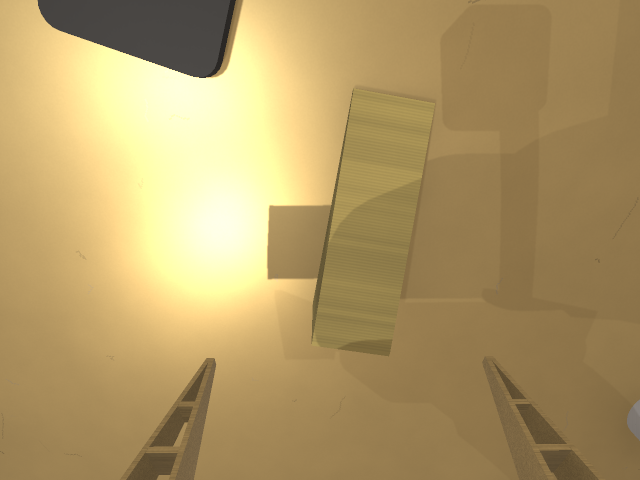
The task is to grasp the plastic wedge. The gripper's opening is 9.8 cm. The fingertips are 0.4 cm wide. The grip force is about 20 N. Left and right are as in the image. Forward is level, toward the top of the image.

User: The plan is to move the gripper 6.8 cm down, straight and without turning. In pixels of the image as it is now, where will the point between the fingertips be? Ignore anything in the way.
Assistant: (340, 275)

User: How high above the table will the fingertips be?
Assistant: -1.4 cm

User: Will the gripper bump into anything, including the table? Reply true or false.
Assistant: true

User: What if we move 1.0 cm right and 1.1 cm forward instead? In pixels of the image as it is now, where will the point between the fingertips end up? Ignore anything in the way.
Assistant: (378, 336)

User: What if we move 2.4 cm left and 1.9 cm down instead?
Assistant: (287, 330)

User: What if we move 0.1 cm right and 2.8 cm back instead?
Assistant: (349, 418)

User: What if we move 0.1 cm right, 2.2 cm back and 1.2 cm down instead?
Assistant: (347, 384)
